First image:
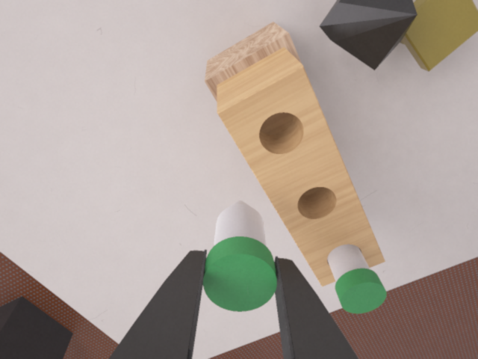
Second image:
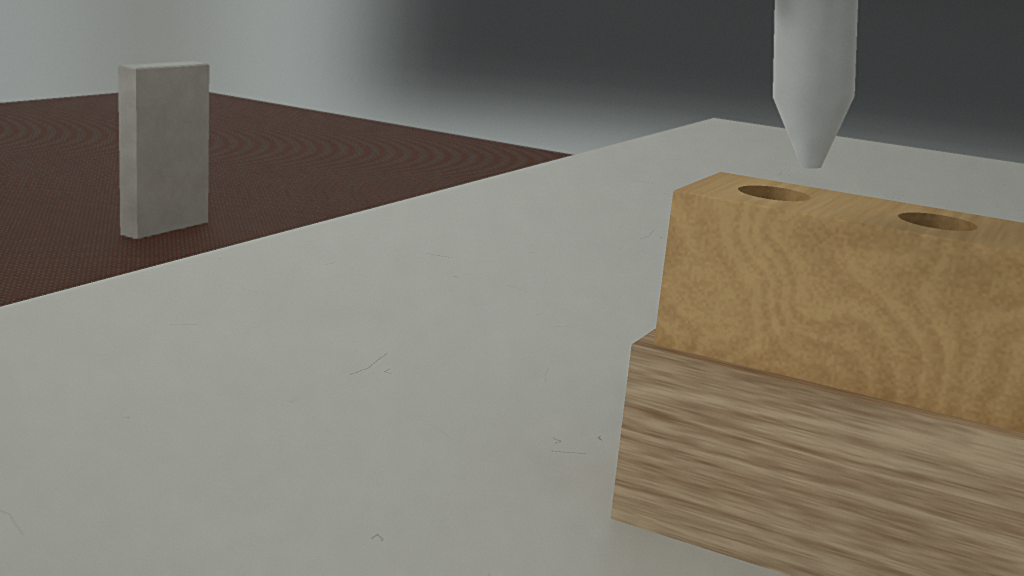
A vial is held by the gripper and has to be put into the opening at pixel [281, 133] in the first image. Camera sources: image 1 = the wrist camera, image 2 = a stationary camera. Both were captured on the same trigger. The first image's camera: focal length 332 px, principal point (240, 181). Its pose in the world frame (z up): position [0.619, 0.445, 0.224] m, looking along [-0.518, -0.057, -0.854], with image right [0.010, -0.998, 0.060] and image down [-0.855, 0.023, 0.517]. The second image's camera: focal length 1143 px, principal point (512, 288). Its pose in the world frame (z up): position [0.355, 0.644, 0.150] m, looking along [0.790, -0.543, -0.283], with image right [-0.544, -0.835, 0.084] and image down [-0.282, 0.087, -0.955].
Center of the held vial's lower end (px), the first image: (240, 205)
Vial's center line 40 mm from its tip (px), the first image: (239, 265)
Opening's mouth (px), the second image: (774, 193)
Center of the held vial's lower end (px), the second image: (811, 167)
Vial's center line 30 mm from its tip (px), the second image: (815, 36)
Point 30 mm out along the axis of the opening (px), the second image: (791, 79)
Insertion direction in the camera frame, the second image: [-0.08, 0.96, 0.28]
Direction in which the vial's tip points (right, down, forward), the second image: [0.03, 0.97, 0.22]
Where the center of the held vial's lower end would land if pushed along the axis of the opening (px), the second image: (802, 221)
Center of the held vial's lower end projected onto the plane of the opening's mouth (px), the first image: (238, 188)
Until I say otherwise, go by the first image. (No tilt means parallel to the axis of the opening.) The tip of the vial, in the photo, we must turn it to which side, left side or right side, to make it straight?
left
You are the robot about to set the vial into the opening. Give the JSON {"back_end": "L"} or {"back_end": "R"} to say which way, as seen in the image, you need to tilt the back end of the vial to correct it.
{"back_end": "R"}
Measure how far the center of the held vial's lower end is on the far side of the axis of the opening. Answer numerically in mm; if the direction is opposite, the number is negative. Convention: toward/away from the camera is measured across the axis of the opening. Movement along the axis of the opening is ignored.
22.1
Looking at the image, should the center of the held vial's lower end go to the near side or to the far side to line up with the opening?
Near side
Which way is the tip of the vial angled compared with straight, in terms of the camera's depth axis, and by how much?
Away from the camera, 7°
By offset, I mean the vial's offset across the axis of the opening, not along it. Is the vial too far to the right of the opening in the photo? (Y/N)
N
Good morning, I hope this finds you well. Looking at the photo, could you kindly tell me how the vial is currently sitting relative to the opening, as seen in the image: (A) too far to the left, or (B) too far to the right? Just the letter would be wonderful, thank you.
A
